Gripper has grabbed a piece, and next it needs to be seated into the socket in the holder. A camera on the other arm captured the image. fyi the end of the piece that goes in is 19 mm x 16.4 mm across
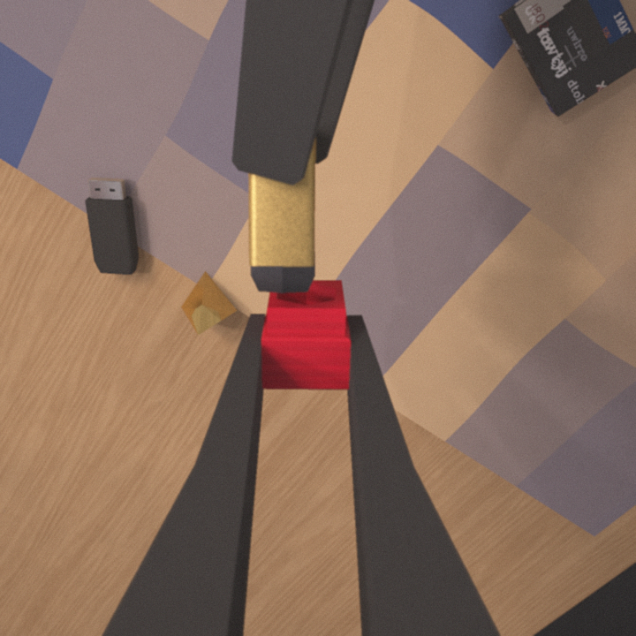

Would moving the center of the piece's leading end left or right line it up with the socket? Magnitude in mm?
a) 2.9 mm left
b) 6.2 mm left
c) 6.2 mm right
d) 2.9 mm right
c
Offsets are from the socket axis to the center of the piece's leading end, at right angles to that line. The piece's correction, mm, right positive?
6.2 mm
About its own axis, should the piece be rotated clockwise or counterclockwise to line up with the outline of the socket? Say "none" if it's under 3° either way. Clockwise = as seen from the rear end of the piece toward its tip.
none
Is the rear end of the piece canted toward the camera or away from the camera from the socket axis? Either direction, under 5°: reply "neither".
Away
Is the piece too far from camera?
No
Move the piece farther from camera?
Yes
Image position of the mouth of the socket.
[306, 293]
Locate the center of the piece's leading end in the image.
[283, 290]
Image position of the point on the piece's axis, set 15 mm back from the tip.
[283, 232]
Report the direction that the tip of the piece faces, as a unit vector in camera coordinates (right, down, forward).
[-0.01, 0.99, 0.14]
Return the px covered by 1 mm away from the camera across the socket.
1.2
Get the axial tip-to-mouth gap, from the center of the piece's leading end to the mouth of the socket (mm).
4.8 mm
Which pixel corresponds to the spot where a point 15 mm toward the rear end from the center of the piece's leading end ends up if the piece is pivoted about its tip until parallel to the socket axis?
[283, 234]
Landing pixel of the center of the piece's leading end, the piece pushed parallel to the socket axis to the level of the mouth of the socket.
[283, 307]
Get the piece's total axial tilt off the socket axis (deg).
15°
